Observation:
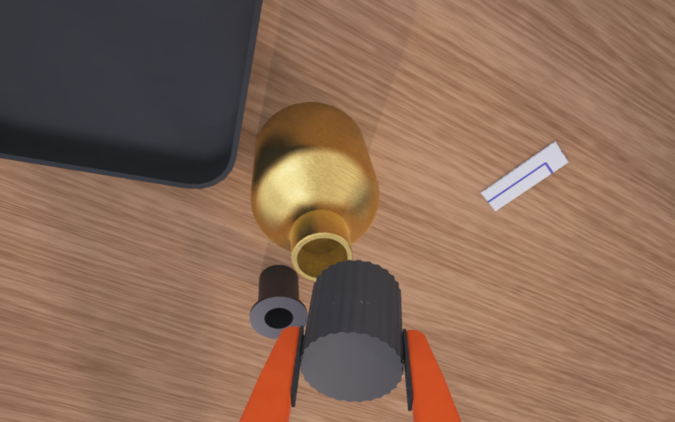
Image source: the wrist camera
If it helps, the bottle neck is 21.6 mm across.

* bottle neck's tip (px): (322, 258)
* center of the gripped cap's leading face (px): (356, 294)
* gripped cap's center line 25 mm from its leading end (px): (351, 361)
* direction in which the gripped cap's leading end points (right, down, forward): [0.08, -0.54, 0.84]
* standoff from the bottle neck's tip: 28.6 mm
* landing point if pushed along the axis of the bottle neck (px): (346, 237)
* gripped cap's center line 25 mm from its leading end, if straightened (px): (369, 361)
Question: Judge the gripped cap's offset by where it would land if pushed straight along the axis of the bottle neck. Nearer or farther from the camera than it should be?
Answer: nearer
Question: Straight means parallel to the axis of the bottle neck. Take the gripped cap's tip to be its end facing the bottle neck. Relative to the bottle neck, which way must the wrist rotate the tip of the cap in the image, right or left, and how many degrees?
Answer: Left, 10 degrees
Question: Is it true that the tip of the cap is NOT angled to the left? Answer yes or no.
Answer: yes
